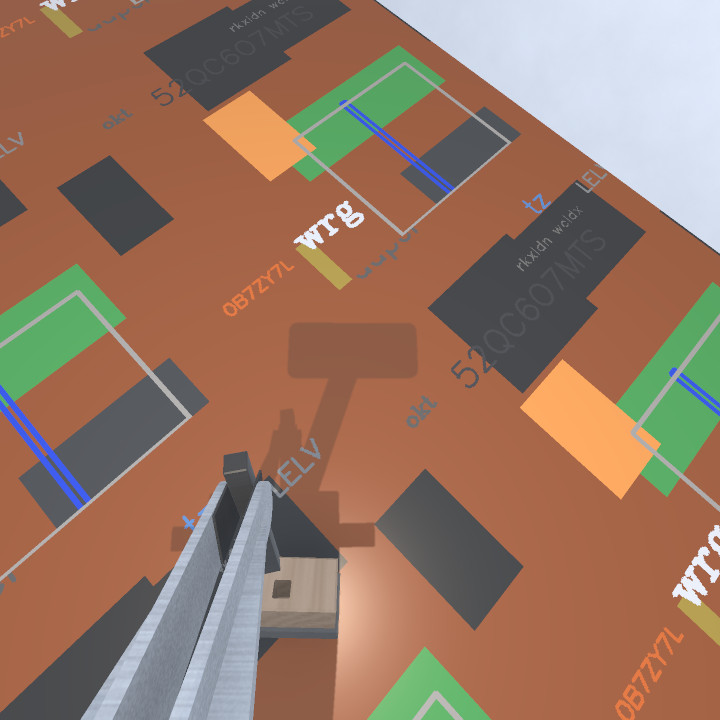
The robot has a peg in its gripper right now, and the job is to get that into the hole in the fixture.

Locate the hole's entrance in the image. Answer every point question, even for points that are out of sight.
(281,589)

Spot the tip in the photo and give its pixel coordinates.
(271,564)

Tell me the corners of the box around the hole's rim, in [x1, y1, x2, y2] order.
[271, 579, 291, 598]

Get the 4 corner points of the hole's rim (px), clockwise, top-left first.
(274,579), (291,580), (289,598), (271,598)

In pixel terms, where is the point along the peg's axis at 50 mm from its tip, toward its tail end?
(253,511)

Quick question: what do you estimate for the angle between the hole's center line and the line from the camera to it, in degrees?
20°

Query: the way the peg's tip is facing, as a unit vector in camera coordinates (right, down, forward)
[0.00, 0.74, 0.67]

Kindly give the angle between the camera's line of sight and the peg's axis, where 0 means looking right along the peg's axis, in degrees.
24°

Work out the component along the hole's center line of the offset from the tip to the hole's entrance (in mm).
29 mm

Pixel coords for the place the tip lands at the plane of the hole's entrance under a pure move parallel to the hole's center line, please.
(275,588)

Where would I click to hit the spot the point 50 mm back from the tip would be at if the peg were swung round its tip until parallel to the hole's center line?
(262,509)

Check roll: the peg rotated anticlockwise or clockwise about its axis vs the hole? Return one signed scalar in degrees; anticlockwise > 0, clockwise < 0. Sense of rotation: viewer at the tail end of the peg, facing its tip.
+12

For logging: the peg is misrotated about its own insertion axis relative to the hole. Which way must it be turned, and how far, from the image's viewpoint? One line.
clockwise 12 degrees

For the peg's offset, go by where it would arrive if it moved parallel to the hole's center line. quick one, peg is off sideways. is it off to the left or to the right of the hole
to the left

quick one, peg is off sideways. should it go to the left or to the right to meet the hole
to the right

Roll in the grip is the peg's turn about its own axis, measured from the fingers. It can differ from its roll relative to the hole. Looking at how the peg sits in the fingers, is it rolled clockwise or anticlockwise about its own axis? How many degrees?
Anticlockwise, 12°

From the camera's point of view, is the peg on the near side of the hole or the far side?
The far side.

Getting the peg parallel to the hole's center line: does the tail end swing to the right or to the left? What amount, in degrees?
Right, 4°

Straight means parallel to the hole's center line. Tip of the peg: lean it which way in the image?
Left
